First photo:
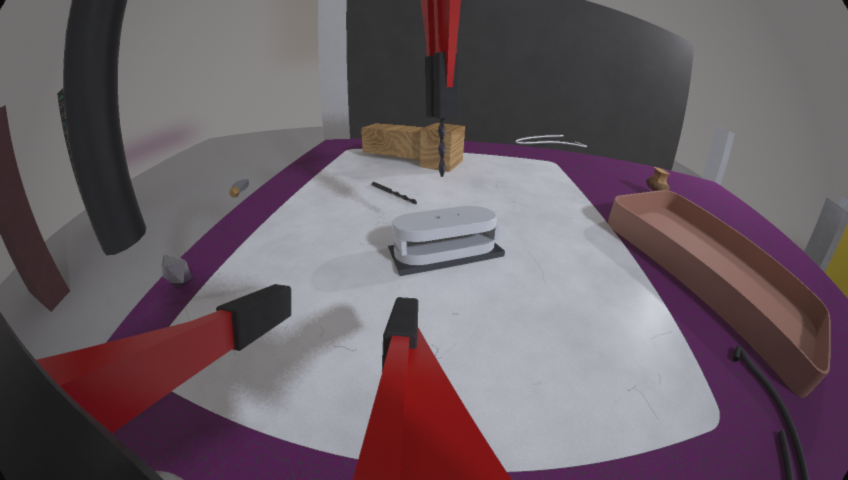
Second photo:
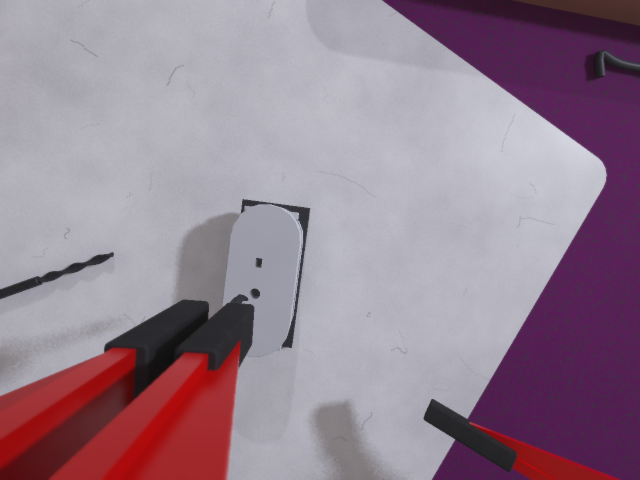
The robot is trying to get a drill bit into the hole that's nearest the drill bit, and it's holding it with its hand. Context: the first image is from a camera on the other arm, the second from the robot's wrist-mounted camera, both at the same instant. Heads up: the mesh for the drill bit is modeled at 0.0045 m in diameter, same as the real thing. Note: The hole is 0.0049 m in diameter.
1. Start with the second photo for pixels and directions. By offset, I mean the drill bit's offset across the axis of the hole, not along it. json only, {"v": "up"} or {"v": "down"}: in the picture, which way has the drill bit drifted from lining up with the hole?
{"v": "up"}
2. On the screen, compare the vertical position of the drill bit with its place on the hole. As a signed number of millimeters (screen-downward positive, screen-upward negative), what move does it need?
+3.8 mm
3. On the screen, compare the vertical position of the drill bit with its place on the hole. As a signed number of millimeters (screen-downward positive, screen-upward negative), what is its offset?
-3.8 mm
